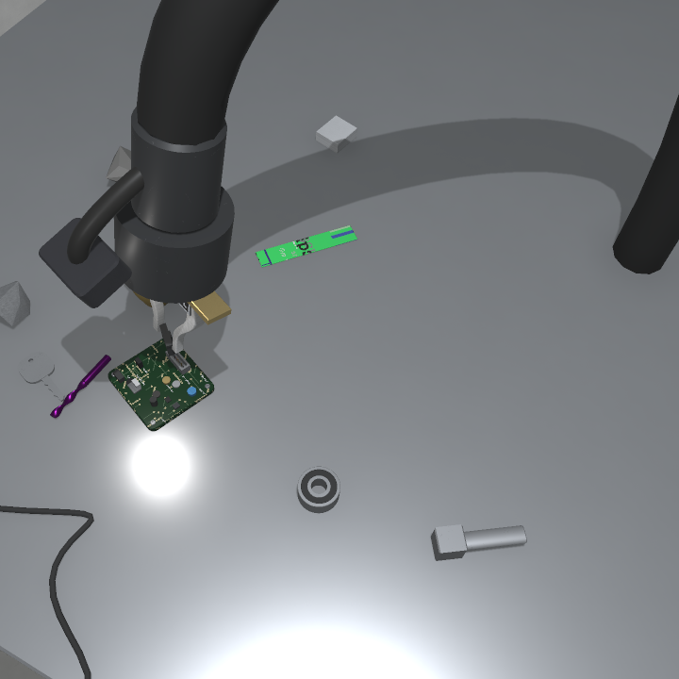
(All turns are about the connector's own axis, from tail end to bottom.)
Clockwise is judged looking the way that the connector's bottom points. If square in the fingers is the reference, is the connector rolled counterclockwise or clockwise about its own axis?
clockwise
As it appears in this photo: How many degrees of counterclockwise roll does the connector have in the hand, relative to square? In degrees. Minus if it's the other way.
-19
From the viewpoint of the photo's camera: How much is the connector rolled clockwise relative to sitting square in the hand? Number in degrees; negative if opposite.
19
